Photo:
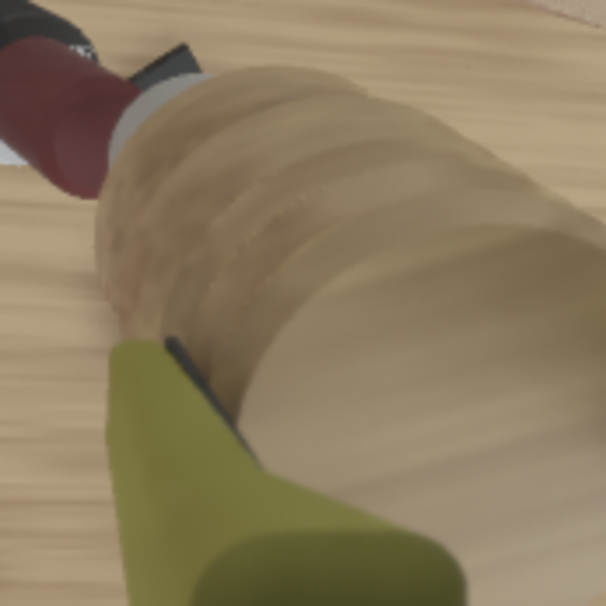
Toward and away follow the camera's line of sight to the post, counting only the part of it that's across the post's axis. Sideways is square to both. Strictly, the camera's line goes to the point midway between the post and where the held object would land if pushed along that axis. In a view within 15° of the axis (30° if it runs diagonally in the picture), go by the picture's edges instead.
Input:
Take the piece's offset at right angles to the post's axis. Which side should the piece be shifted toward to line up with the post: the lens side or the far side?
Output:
the lens side
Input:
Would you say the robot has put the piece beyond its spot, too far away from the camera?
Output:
Yes
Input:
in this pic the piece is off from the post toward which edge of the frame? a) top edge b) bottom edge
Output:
a
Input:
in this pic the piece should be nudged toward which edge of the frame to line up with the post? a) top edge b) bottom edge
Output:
b
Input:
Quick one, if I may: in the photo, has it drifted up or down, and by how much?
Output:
Up, 5.5 mm
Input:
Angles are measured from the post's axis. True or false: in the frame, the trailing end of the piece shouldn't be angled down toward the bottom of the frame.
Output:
True
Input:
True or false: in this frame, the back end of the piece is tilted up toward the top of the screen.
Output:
False
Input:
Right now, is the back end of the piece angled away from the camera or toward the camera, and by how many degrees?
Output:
Toward the camera, 7 degrees
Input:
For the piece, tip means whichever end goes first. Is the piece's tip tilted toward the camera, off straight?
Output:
No.
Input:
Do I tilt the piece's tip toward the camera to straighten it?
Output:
Yes.
